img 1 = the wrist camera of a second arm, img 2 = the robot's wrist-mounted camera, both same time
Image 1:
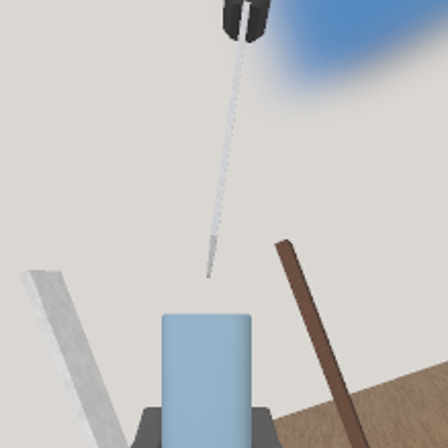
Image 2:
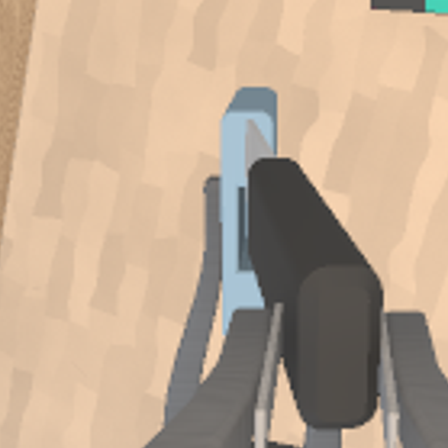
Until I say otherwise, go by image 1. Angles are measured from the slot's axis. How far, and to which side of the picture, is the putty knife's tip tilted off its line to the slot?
8° to the left
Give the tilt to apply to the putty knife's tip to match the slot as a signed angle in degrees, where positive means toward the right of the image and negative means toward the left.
+8°
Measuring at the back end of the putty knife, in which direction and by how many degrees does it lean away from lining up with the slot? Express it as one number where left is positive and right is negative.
-8°
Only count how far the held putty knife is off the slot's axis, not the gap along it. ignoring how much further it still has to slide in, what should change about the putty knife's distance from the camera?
make it closer
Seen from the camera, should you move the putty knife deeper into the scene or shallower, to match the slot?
Shallower
